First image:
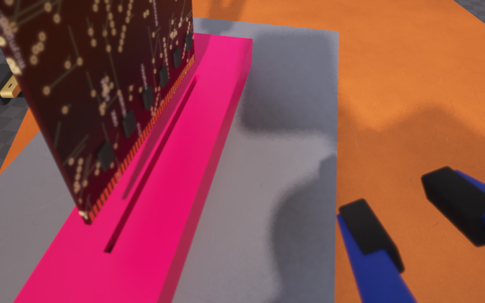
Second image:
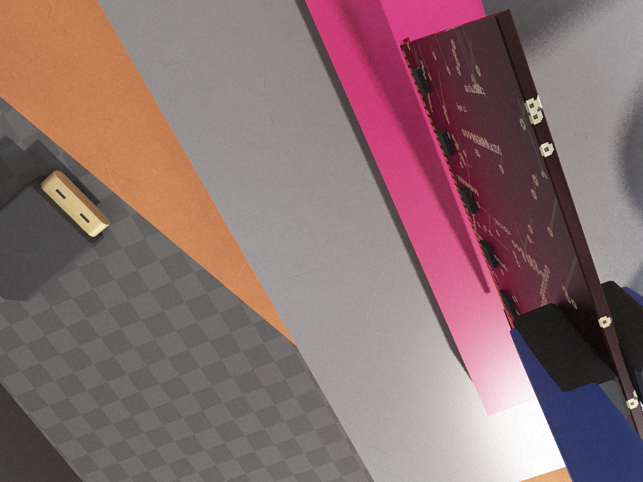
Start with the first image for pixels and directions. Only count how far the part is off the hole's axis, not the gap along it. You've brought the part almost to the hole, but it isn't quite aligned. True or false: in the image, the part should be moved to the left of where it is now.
False
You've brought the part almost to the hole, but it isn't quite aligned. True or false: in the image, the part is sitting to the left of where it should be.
True
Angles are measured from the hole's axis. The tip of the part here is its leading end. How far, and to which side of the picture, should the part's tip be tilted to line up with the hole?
4° to the right
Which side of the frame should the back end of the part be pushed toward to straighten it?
Left
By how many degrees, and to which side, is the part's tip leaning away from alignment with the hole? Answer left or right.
4 degrees, left
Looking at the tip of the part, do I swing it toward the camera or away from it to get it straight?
Away
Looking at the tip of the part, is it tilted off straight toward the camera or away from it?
Toward
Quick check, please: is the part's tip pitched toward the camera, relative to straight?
Yes
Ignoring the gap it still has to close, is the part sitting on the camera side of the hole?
No
